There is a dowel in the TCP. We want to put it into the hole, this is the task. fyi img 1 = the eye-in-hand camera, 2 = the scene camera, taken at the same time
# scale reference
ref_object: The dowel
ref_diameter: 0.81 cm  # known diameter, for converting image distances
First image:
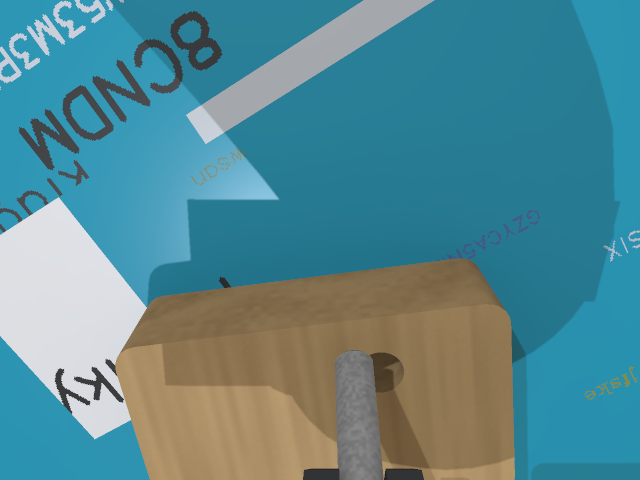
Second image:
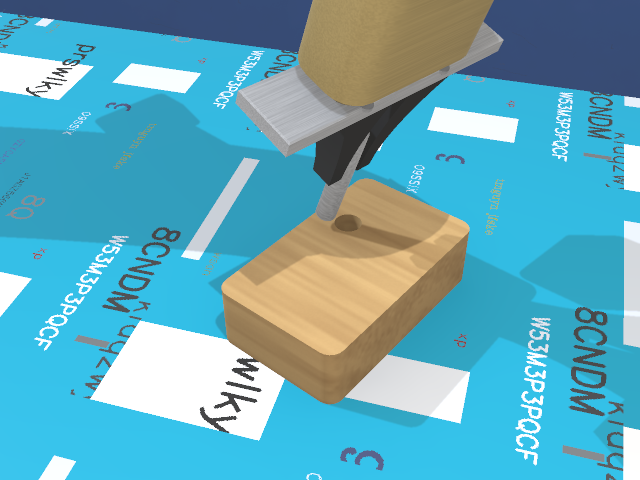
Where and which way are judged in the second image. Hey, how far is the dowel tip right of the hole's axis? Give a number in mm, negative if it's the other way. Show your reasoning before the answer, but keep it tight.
Tip at (325, 214), hole at (348, 222)
Gap along the axis ≈ 4.2 mm
Pushed straight in, it lands at (325, 222)
Its miss has a component of 22.8 px left
Scale that way ≈ 2.58 px/mm
Offset = 22.8 / 2.58 = 8.8 mm
Answer: -8.8
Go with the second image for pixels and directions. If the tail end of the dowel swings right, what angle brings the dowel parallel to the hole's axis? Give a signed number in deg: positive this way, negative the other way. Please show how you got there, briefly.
Tip at (325, 214)
20 mm back along its center line: (338, 181)
If it were straight, that would be at (325, 171)
The difference has a component of 12.9 px right
At about 2.73 px/mm, that's 12.9 / 2.73 = 4.7 mm
Its tail end leans asin(4.7 / 20) = 14° that way, so its tip points left
Answer: -14
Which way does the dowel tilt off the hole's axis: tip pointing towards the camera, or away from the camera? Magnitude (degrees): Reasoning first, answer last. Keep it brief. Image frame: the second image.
If it were straight, the dowel would be seen about 52° from end-on
It's seen about 39° from end-on
Its tail end leans 52 - 39 = 13° towards the camera, so its tip points away from the camera
Answer: Away, 13°
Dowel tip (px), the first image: (353, 359)
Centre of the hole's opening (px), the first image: (380, 372)
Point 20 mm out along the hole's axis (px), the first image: (390, 432)
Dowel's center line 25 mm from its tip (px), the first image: (360, 471)
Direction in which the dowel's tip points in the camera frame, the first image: [0.00, -0.65, 0.76]
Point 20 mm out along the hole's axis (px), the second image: (349, 181)
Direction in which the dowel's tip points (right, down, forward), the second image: [-0.23, 0.56, 0.79]
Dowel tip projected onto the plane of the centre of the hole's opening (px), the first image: (352, 348)
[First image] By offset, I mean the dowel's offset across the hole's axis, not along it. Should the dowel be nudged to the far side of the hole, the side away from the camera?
Yes
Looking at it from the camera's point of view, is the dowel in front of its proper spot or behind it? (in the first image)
front
